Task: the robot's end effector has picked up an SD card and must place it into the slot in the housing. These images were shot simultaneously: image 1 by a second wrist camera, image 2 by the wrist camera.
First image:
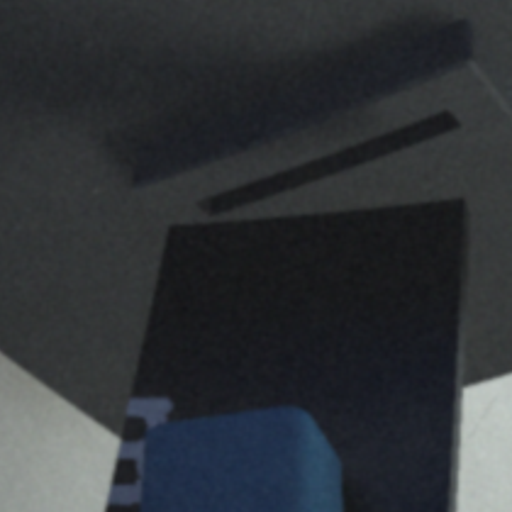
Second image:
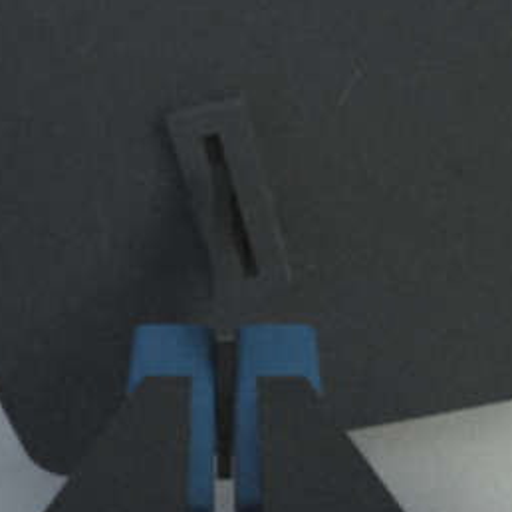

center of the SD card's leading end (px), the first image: (315, 220)
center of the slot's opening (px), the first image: (323, 167)
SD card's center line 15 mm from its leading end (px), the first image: (293, 385)
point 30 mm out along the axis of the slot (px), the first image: (310, 495)
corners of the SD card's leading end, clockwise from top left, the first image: (169, 223), (464, 195), (470, 211), (178, 238)
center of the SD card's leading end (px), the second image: (221, 235)
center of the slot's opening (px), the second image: (231, 208)
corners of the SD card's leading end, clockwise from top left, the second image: (213, 162), (229, 161), (229, 301), (214, 301)
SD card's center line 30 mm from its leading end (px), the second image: (224, 402)
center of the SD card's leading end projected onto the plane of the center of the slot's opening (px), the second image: (222, 209)
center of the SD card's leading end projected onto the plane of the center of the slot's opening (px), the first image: (318, 158)
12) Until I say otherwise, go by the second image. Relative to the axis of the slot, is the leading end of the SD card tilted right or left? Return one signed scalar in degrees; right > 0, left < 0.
-1
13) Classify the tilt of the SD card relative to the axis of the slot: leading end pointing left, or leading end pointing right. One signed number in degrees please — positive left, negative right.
+1
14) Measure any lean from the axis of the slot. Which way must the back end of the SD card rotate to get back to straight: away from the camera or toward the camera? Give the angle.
Toward the camera, 5°
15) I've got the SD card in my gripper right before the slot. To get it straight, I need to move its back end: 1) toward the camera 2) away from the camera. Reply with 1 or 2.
1
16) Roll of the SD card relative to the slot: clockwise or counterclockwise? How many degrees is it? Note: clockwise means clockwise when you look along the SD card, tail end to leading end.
clockwise, 14°
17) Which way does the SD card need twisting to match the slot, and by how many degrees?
Counterclockwise, 14°
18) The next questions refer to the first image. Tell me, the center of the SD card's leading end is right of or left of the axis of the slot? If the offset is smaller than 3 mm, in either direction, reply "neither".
neither
